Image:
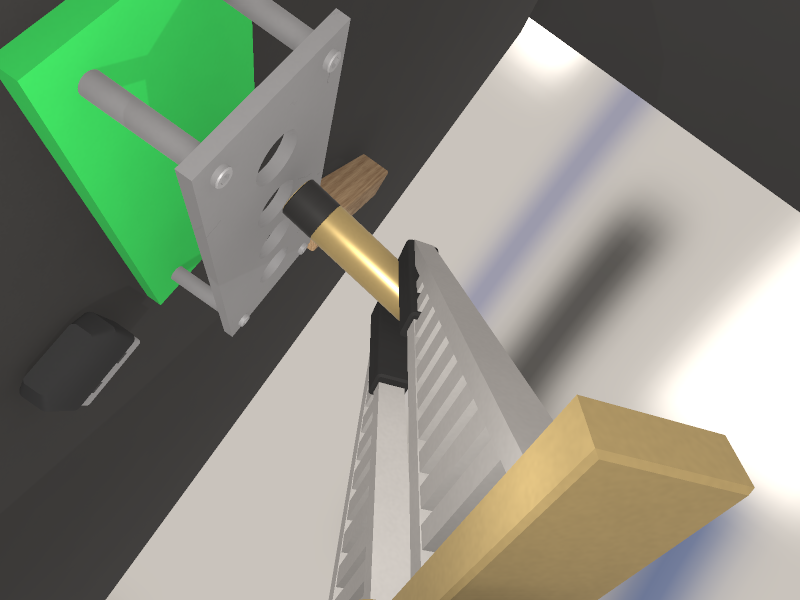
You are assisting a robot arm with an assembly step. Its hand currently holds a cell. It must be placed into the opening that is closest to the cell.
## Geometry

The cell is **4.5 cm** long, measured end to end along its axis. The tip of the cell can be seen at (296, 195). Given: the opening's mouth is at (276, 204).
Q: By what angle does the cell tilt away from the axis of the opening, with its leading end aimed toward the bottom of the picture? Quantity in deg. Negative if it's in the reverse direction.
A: -8
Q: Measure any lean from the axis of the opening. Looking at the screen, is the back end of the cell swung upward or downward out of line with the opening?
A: downward
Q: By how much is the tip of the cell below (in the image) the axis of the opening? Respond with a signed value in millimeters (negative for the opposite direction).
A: -4.5
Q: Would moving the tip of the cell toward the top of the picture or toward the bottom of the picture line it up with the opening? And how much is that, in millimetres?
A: Down, 4.5 mm
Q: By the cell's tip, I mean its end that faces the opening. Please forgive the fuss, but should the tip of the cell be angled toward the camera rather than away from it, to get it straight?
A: No
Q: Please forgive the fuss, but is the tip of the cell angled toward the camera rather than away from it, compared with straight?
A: Yes
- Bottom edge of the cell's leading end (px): (281, 211)
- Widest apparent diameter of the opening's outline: 58 px
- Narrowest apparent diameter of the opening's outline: 15 px
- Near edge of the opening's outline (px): (269, 199)
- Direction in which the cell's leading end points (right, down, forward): [-0.73, -0.68, -0.11]
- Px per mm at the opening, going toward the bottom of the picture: 4.3
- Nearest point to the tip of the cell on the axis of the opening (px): (286, 211)
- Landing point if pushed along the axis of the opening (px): (286, 188)
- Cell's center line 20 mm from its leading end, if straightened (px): (367, 245)
